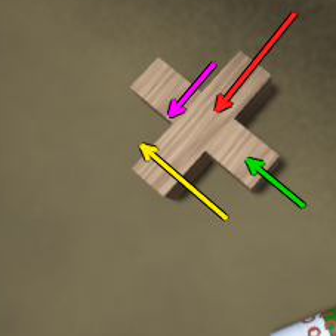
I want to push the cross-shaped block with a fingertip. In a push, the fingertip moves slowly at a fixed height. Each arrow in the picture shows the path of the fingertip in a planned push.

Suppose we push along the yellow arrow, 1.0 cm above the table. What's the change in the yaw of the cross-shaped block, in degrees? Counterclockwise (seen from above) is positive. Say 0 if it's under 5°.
-43
